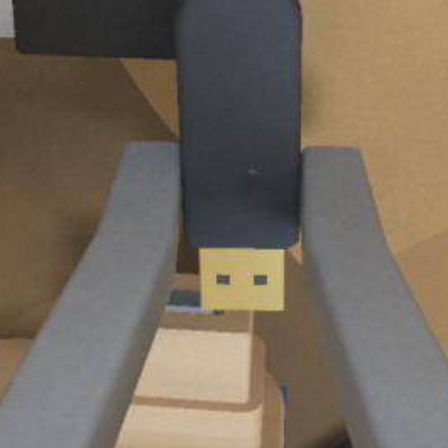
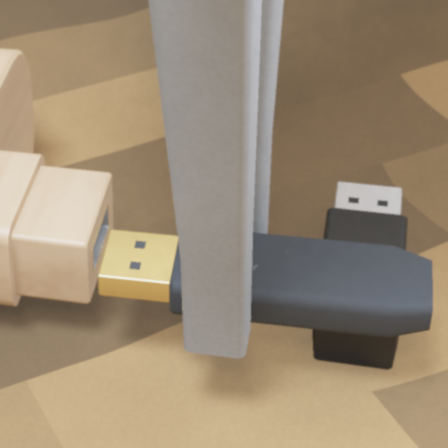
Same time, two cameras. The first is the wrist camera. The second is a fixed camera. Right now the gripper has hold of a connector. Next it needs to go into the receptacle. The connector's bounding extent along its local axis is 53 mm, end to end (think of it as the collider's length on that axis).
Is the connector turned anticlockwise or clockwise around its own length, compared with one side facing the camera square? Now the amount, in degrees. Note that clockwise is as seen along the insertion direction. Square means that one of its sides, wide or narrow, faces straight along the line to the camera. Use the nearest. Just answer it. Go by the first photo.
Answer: Clockwise, 1 degree
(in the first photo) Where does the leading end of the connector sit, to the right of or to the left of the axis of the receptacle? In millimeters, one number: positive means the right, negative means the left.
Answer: +9.0
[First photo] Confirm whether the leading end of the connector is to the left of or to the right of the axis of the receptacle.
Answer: Right
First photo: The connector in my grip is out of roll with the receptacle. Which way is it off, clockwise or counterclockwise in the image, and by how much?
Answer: Counterclockwise, by 2°.
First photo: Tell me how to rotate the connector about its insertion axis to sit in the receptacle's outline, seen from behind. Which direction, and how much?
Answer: Clockwise, 2 degrees
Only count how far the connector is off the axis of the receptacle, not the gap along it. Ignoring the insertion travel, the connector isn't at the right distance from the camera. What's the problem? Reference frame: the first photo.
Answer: It's too close to the camera.
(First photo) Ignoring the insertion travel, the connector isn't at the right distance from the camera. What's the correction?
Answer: Move it farther from the camera.
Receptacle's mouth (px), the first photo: x=181, y=301
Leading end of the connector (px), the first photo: x=242, y=301
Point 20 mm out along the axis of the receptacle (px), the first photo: x=180, y=189
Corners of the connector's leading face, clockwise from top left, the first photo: x=201, y=290, x=283, y=291, x=284, y=311, x=200, y=310
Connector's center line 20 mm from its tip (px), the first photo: x=240, y=187
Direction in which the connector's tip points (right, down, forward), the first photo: [0.06, 0.86, 0.51]
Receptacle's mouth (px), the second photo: x=100, y=237
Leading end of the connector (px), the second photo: x=104, y=261
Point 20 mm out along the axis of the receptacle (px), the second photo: x=215, y=250
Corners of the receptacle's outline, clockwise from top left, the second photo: x=108, y=204, x=108, y=227, x=93, y=271, x=92, y=248
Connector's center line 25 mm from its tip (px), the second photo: x=254, y=277
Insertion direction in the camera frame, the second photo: [-0.96, -0.10, 0.26]
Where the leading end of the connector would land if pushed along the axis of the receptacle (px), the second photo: x=89, y=259
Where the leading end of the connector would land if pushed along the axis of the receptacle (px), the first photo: x=241, y=315
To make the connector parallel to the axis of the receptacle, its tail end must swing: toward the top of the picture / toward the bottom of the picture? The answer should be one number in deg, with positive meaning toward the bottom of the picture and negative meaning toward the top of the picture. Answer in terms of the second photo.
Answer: +1
